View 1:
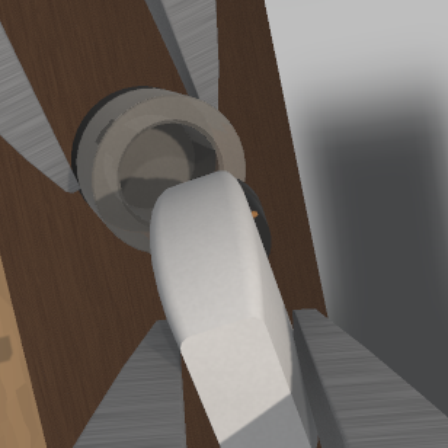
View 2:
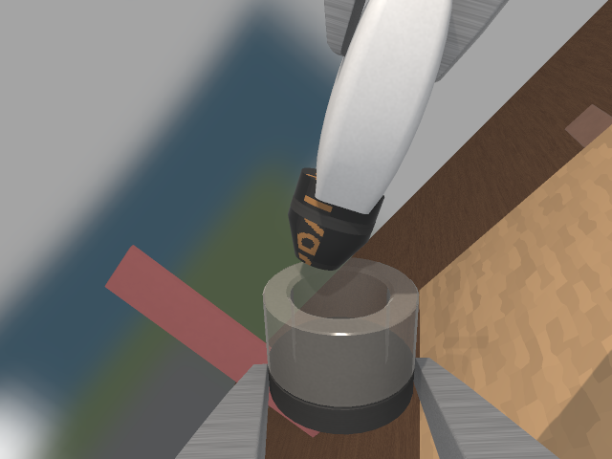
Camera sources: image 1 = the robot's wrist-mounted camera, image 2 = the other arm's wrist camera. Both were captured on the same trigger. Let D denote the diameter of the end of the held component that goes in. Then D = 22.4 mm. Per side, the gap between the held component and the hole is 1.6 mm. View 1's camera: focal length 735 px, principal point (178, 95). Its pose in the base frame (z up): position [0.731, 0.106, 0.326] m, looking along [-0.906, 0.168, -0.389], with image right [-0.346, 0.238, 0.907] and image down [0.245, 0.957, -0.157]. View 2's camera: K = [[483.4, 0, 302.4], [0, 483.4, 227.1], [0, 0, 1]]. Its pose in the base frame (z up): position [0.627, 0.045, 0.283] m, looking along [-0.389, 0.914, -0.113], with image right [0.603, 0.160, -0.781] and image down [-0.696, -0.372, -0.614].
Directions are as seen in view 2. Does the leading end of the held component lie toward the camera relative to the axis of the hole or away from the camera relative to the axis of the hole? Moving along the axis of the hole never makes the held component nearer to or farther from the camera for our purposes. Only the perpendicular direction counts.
away
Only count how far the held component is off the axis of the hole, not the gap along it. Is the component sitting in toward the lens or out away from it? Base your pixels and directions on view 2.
out
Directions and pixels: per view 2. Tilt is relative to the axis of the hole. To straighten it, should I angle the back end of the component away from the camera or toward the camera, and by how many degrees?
Toward the camera, 6 degrees
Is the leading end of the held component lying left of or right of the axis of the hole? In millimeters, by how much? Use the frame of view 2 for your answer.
left, 5.9 mm
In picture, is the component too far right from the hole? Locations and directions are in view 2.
No
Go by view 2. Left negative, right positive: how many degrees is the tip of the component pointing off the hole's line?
-19°
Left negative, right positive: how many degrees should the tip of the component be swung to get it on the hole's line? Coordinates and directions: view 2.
19°
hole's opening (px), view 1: (171, 175)
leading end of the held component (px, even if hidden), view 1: (211, 200)
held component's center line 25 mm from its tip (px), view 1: (220, 251)
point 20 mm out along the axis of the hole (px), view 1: (199, 192)
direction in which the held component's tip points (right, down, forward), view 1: [-0.04, -0.30, 0.95]
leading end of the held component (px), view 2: (316, 259)
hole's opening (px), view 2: (339, 289)
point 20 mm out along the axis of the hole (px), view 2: (339, 216)
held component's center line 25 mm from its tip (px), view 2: (346, 171)
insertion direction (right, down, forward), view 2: [0.03, 0.93, 0.37]
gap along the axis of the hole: 4.4 mm
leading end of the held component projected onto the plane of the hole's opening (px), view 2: (317, 274)
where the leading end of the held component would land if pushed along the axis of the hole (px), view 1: (204, 196)
